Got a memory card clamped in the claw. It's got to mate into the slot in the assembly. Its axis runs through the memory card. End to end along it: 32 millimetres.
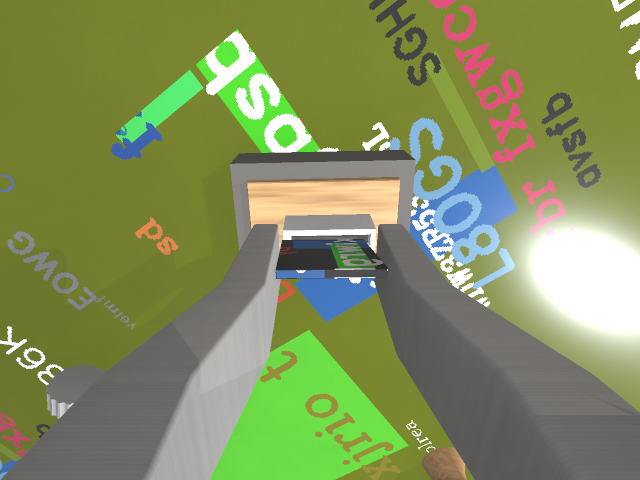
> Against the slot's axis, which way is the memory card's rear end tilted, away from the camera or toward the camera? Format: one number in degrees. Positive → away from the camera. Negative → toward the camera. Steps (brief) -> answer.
Leading end at (322, 242)
30 mm back along its center line: (331, 271)
If it were straight, that would be at (326, 297)
The difference has a component of 24.1 px toward the camera
At about 3.94 px/mm, that's 24.1 / 3.94 = 6.1 mm
Its rear end leans asin(6.1 / 30) = 12° that way, so its leading end points away from the camera
Final answer: -12
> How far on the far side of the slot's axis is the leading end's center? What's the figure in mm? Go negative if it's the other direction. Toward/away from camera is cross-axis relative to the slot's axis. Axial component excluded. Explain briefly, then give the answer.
Leading end at (322, 242), slot at (329, 240)
Gap along the axis ≈ 7.6 mm
Pushed straight in, it lands at (322, 232)
Its miss has a component of 8.1 px toward the camera
Scale that way ≈ 2.92 px/mm
Offset = 8.1 / 2.92 = 2.8 mm
Final answer: -2.8
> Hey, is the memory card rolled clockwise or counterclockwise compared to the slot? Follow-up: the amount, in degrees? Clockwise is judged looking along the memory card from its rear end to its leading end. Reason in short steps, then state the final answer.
Across its leading end, its midline runs from (282, 243) to (363, 242)
Matched to the slot, that would run from (282, 244) to (363, 241)
So it's rolled about 1° clockwise
Final answer: 1° clockwise
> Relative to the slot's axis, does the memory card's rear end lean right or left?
right
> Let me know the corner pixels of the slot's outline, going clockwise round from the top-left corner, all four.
(290, 237), (368, 235), (368, 243), (290, 245)
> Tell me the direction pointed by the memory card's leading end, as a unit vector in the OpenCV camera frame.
[-0.03, -0.20, 0.98]
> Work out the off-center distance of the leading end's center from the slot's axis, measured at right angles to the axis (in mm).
3.5
